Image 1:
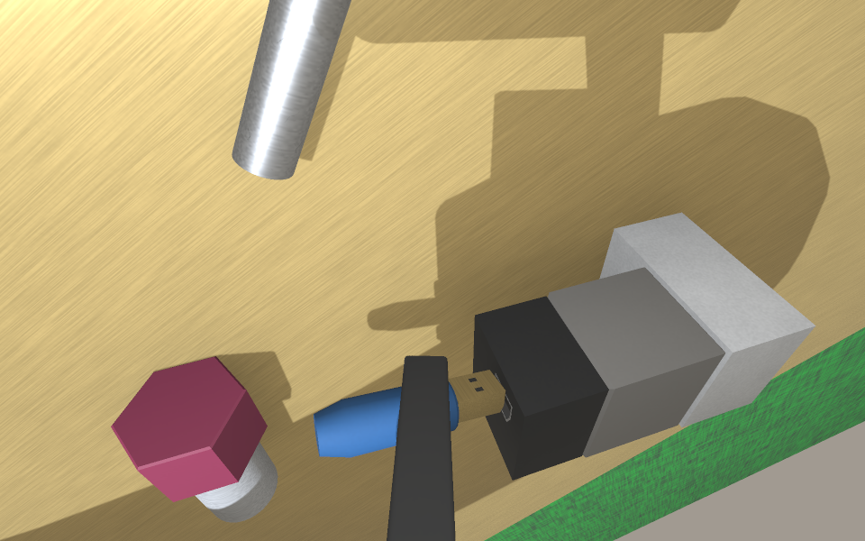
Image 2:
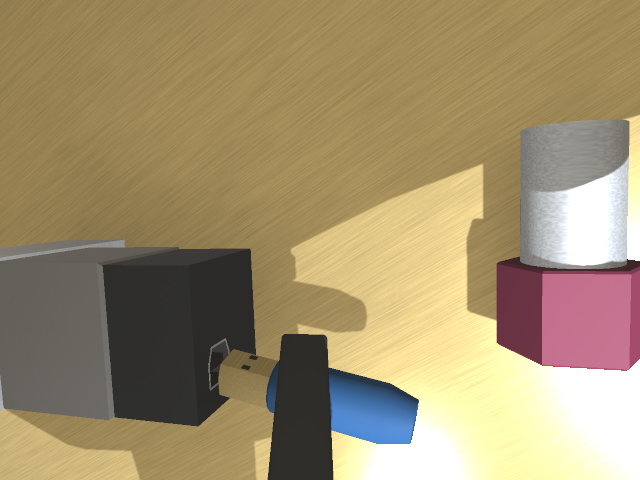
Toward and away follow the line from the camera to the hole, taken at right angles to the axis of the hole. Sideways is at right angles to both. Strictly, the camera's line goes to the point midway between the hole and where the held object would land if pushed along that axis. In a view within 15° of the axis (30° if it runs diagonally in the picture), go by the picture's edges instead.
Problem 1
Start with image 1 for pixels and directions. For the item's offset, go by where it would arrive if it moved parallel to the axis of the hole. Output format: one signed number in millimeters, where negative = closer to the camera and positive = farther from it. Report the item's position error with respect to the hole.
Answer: -1.2
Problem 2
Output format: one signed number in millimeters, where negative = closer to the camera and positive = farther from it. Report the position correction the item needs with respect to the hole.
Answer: 1.2
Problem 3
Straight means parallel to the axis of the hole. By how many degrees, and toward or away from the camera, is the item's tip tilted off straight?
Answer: 10 degrees, away from the camera.
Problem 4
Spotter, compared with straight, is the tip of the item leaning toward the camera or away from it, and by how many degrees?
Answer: Away from the camera, 10°
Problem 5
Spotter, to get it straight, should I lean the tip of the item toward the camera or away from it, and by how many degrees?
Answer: Toward the camera, 10°
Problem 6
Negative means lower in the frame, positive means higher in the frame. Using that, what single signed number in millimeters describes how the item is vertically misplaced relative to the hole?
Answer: +2.0 mm
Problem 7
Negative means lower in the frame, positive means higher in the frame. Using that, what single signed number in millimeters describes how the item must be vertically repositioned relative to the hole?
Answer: -2.0 mm
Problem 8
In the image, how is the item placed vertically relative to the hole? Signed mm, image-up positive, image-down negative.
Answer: +2.0 mm
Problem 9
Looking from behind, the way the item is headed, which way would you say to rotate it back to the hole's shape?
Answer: Clockwise.
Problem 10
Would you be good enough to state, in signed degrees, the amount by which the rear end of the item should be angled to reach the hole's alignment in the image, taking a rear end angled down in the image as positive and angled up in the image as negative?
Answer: +3°
